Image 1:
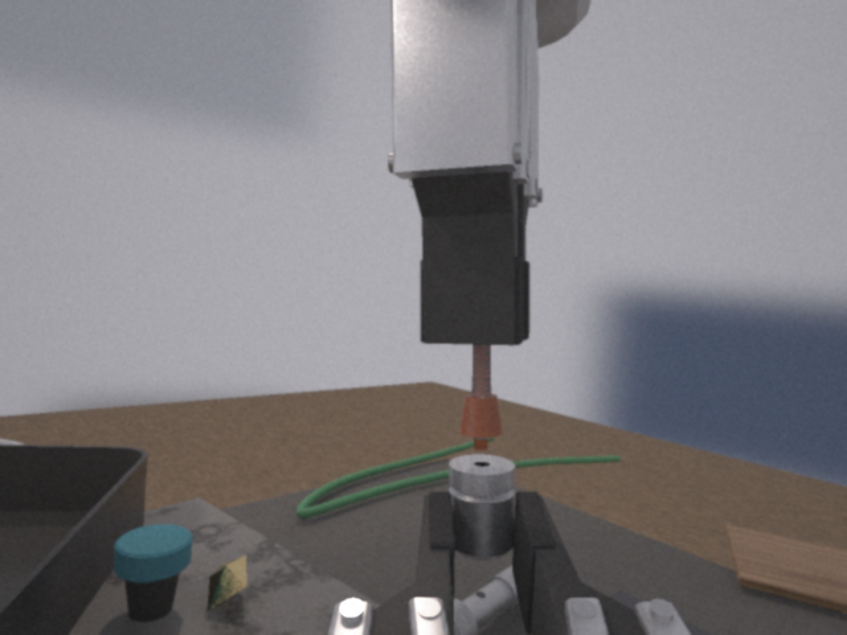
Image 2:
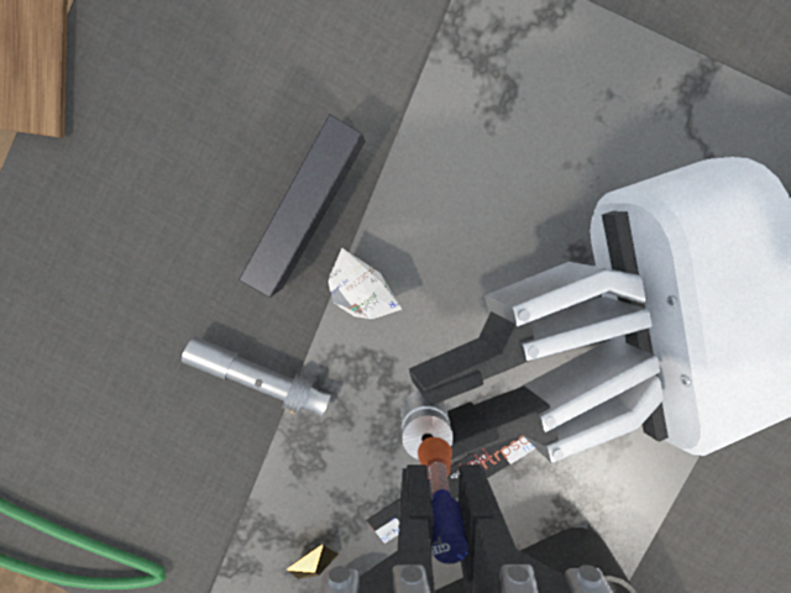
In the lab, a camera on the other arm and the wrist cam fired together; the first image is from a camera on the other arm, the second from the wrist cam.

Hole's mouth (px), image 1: (481, 464)
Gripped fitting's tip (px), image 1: (480, 448)
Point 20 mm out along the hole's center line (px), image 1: (482, 392)
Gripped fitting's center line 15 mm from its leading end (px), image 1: (481, 394)
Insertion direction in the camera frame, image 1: [-0.01, 1.00, 0.04]
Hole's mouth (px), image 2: (427, 438)
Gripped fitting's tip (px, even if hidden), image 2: (433, 445)
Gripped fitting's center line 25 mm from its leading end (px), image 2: (440, 488)
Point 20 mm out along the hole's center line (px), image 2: (432, 470)
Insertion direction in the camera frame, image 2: [-0.01, -0.25, 0.97]
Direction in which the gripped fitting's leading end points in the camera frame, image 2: [-0.01, -0.25, 0.97]
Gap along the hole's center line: 4.8 mm
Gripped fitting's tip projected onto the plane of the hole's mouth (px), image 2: (432, 438)
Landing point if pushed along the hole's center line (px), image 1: (480, 465)
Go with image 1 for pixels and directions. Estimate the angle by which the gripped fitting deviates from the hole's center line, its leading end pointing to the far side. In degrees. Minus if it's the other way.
0
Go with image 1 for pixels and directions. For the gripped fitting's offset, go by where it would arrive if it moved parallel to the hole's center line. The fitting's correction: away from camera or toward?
Away from the camera.
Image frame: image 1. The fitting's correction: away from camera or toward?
Away from the camera.
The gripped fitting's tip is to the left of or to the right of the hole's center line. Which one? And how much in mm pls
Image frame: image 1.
0.3 mm left
